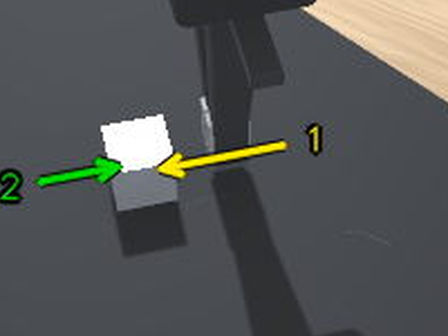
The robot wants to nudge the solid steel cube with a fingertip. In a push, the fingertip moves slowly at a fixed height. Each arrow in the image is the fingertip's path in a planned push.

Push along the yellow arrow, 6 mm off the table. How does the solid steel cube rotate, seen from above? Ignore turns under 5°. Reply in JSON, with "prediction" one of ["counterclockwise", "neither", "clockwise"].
{"prediction": "neither"}

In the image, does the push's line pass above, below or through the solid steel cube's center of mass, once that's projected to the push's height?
Through it

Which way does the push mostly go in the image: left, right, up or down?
left

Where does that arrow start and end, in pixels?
From (283, 145) to (162, 168)
